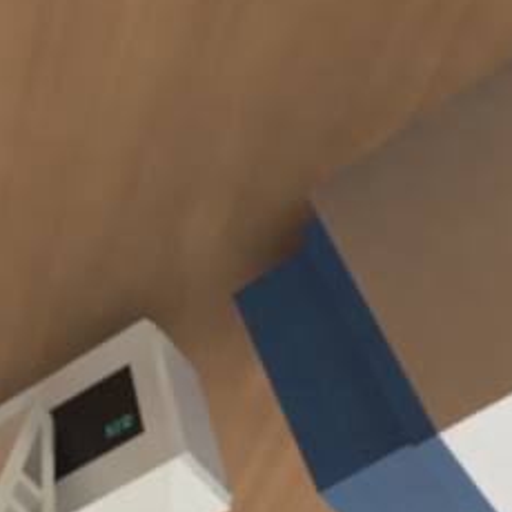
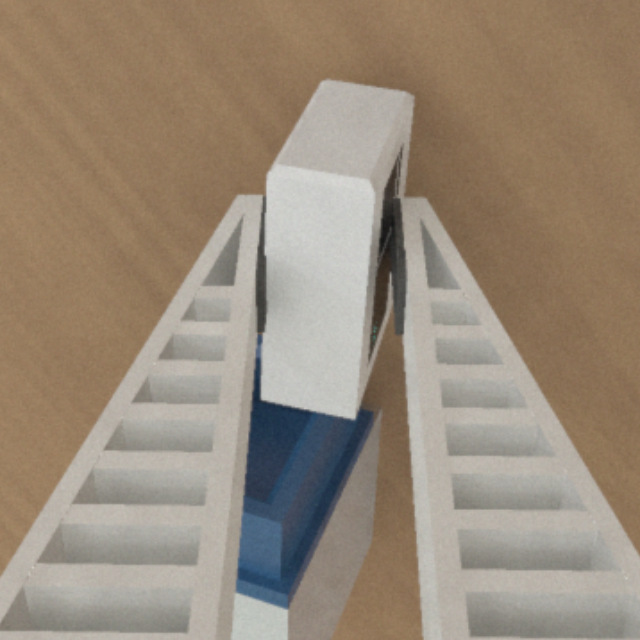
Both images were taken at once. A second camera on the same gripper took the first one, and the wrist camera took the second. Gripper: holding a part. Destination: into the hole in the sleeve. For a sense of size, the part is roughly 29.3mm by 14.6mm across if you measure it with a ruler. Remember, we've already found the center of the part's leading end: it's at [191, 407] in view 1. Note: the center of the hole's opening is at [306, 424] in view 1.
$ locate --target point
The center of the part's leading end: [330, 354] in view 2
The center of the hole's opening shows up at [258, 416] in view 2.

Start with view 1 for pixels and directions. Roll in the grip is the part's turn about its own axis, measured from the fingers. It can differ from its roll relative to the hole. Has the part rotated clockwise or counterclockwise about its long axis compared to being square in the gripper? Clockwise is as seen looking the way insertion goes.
Clockwise

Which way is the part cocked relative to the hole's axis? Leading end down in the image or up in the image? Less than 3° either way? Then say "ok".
ok

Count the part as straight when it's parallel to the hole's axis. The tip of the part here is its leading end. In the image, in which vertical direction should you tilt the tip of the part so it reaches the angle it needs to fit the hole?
Up

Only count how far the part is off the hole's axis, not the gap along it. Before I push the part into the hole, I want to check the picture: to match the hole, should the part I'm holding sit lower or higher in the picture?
lower

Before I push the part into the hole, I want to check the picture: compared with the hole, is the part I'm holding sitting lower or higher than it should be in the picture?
higher

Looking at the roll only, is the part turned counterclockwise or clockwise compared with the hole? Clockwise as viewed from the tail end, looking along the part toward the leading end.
Counterclockwise

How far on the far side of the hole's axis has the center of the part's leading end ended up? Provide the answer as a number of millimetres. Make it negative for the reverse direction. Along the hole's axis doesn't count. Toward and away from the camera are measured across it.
-5
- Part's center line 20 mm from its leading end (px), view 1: [81, 469]
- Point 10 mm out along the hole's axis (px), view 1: [248, 457]
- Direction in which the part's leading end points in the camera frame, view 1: [0.81, -0.47, -0.36]
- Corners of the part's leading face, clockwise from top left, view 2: [314, 298], [384, 311], [348, 418], [270, 401]
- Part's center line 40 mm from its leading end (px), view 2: [345, 135]
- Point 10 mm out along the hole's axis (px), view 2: [258, 370]
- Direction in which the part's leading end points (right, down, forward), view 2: [-0.05, 0.85, 0.52]
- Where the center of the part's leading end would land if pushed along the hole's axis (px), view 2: [328, 410]
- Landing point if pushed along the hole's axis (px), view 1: [264, 363]

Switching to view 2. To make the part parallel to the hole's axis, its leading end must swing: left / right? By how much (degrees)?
Right, 1°
